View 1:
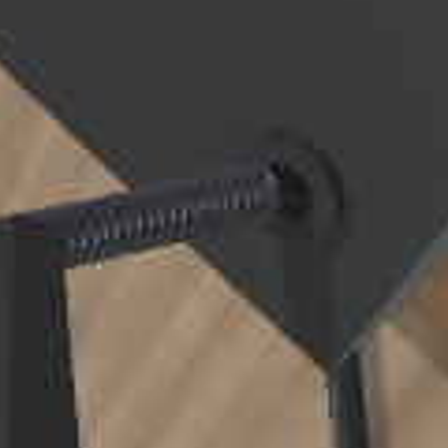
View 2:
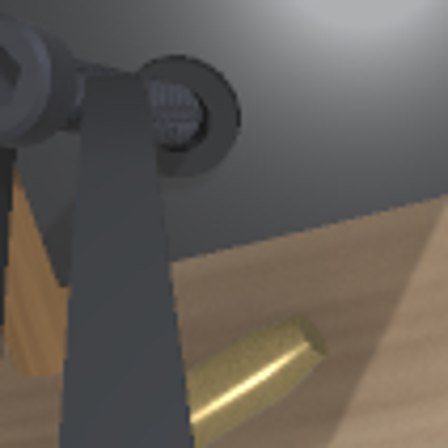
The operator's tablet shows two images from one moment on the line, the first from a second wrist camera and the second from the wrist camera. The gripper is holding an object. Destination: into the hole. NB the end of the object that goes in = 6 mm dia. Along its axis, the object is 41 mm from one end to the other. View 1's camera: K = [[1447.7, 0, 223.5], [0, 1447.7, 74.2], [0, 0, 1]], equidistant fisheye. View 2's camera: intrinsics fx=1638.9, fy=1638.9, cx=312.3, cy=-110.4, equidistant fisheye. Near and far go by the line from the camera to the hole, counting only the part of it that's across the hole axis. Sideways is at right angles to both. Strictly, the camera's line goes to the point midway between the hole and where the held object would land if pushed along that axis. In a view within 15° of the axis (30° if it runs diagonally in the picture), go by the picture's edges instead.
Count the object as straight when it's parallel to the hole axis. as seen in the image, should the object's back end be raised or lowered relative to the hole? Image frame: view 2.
it should be lowered.

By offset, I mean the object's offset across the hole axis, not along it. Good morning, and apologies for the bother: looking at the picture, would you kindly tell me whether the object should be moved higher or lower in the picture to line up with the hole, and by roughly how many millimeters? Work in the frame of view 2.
Lower, by 1.2 mm

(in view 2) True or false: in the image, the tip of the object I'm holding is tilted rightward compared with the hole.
True
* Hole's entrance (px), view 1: (284, 191)
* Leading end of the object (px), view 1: (263, 192)
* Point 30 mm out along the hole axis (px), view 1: (80, 348)
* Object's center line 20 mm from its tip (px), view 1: (80, 233)
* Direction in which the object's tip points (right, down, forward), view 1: [0.83, -0.14, 0.54]
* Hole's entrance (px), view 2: (176, 119)
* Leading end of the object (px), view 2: (171, 115)
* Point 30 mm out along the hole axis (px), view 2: (103, 232)
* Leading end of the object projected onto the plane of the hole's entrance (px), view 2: (176, 107)
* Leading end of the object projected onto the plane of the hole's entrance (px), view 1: (277, 181)
